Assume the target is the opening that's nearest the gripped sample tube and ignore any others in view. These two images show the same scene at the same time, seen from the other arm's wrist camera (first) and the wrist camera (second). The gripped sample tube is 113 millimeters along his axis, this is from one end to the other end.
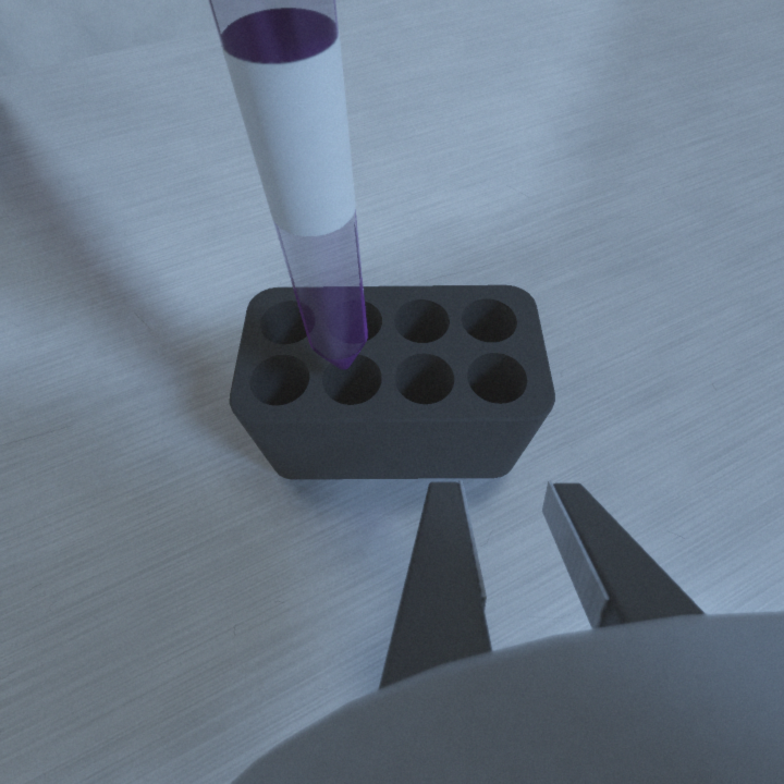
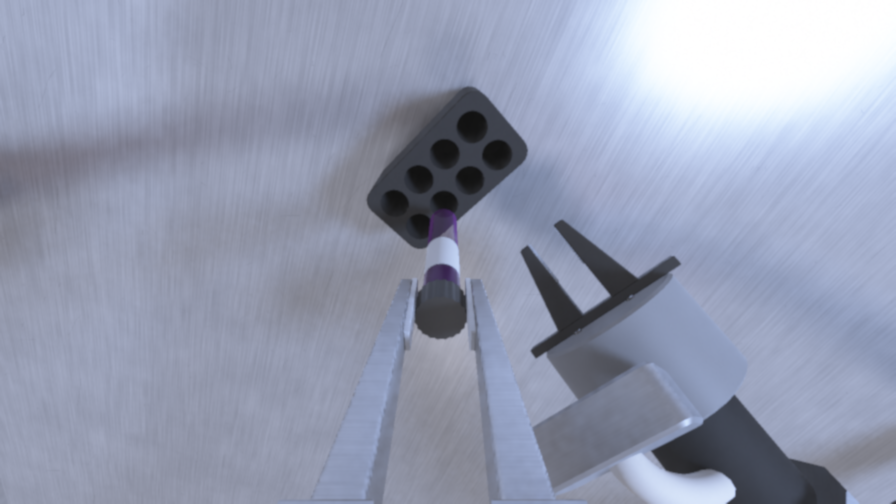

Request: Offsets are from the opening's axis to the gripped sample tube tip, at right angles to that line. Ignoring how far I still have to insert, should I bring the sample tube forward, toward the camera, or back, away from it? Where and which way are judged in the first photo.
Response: I should bring it back.

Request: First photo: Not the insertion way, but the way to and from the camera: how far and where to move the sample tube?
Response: 1.2 mm farther from the camera

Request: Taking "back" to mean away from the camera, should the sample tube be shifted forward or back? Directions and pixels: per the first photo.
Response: back

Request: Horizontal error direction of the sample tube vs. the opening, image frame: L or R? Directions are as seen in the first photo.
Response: L

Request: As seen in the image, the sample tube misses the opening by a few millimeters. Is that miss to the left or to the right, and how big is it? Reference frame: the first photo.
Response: To the left, 1.8 mm

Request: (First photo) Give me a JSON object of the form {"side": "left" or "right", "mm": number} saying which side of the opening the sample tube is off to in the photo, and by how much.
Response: {"side": "left", "mm": 1.8}
